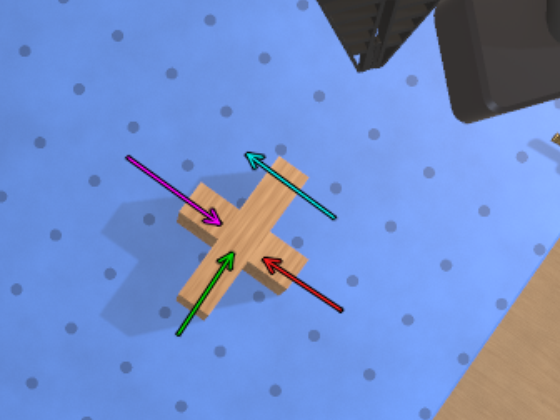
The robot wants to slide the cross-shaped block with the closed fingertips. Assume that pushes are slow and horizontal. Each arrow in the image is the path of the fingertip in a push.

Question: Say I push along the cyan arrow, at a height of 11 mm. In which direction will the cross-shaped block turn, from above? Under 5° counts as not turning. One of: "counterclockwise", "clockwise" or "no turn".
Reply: counterclockwise
